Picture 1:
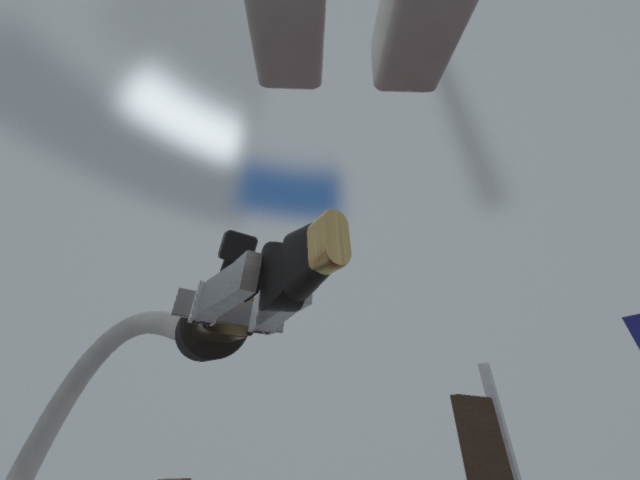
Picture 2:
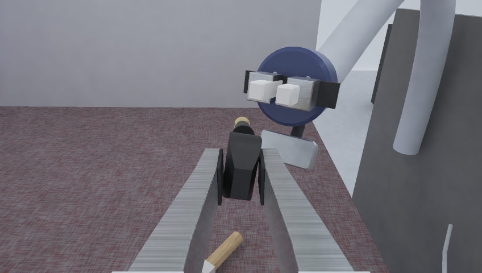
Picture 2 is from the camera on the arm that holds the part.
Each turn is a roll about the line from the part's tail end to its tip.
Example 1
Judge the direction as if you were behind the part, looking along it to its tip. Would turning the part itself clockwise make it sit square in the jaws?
no
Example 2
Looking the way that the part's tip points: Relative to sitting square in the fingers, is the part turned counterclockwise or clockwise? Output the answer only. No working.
clockwise
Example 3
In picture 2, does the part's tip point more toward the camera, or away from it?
away
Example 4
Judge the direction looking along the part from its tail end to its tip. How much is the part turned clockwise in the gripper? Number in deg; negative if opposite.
8
